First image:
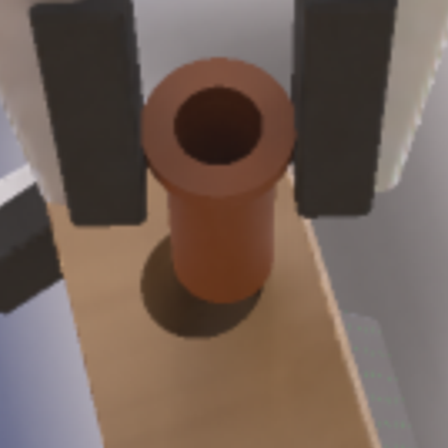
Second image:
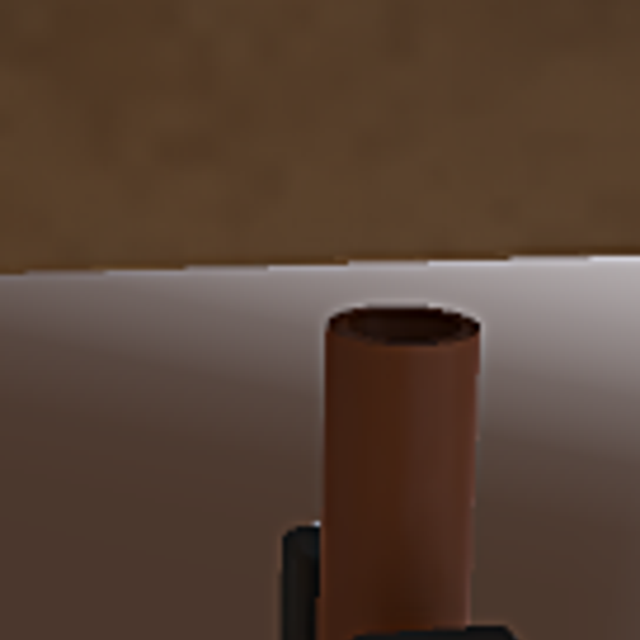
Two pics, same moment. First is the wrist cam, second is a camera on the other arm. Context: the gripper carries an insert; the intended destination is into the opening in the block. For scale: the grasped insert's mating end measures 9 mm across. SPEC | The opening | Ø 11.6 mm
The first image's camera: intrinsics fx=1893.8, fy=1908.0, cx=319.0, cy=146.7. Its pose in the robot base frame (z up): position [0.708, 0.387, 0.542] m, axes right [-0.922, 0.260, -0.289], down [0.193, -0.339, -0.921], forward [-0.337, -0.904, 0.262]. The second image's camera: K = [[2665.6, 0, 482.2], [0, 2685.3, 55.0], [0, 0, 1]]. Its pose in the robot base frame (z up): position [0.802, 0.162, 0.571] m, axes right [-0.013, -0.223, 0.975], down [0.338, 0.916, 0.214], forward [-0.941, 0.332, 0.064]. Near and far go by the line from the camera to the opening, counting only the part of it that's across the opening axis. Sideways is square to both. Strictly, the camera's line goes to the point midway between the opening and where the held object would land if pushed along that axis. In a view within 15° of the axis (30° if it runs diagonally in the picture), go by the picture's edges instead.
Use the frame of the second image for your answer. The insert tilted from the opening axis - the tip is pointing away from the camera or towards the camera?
Towards
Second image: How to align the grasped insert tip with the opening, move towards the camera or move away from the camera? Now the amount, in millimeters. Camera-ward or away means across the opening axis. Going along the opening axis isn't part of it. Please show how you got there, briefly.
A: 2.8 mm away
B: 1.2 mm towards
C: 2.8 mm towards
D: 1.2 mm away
The second image: tip at (403,325), opening at (415,250)
The first image: tip at (223,256), opening at (202,279)
Let g be the gap along the axis, d the offset away from the second image's camera, and s the offset to the right in the second image
s ≈ -0.8 mm
In the second image it looks 4.3 mm out along the axis: 1.0 g - 0.05 d = 4.3
In the first image it looks 2.6 mm across the axis (right is positive): 0.98 d + 0.18 s = 2.6
Solving: g = 4.4 mm, d = 2.8 mm
So: C
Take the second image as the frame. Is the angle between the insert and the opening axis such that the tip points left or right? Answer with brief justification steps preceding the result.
Tip at (403,325)
10 mm back along its center line: (398,491)
If it were straight, that would be at (407,498)
The difference has a component of 9.5 px left
At about 17.1 px/mm, that's 9.5 / 17.1 = 0.6 mm
Its rear end leans asin(0.6 / 10) = 3° that way, so its tip points right
So: Right
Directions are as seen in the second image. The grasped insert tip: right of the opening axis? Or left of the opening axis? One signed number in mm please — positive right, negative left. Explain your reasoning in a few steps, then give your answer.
Tip at (403,325), opening at (415,250)
Gap along the axis ≈ 4.4 mm
Pushed straight in, it lands at (401,248)
Its miss has a component of 13.5 px left
Scale that way ≈ 17.32 px/mm
Offset = 13.5 / 17.32 = 0.8 mm
So: -0.8
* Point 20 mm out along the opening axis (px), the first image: (149,181)
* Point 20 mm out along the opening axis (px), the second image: (424,603)
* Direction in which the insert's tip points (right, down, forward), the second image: [0.04, -0.99, -0.16]
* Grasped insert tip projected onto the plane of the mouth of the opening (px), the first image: (233,276)
